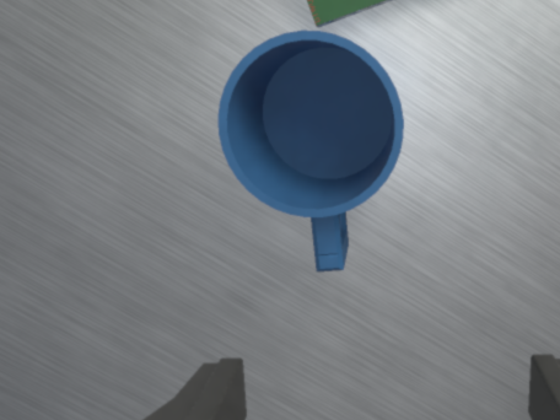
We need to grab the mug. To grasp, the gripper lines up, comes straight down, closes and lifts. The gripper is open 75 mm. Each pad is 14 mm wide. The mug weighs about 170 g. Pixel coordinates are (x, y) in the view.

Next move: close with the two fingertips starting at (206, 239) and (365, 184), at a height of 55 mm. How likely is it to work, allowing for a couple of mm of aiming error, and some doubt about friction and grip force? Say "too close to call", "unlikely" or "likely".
unlikely
